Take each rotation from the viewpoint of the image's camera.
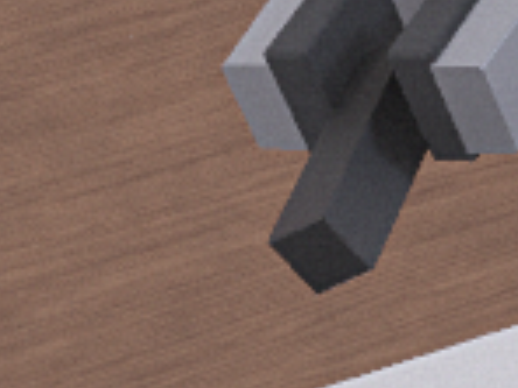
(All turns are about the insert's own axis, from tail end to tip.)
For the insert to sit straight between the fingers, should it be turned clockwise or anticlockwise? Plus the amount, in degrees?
Clockwise, 20.0°
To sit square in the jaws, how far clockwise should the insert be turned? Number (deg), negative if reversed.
20.0
